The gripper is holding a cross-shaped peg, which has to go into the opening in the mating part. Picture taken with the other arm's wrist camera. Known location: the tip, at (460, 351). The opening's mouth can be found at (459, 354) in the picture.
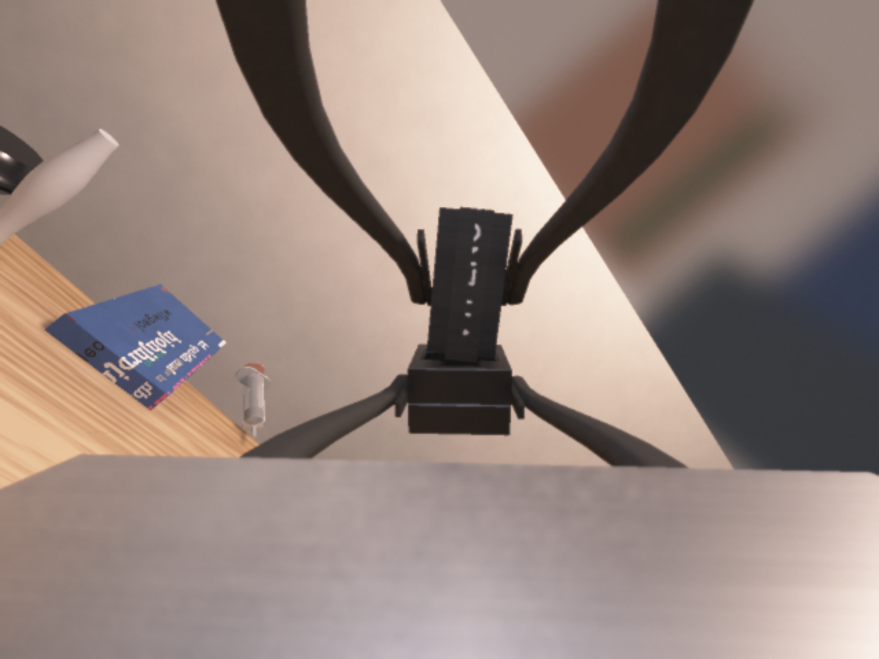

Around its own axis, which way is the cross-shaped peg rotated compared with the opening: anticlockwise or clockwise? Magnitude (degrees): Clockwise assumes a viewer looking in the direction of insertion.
0°
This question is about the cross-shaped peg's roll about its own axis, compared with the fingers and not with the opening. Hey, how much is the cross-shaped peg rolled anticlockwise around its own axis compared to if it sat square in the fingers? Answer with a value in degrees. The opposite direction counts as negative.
0
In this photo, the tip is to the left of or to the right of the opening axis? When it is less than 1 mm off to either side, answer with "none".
none
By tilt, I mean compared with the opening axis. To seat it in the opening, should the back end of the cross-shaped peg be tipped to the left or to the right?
left
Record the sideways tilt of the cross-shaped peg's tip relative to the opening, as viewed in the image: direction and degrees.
Left, 5°
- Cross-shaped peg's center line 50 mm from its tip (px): (475, 213)
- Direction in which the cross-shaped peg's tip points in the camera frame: [-0.10, 0.97, 0.21]
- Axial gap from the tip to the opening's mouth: 2 mm
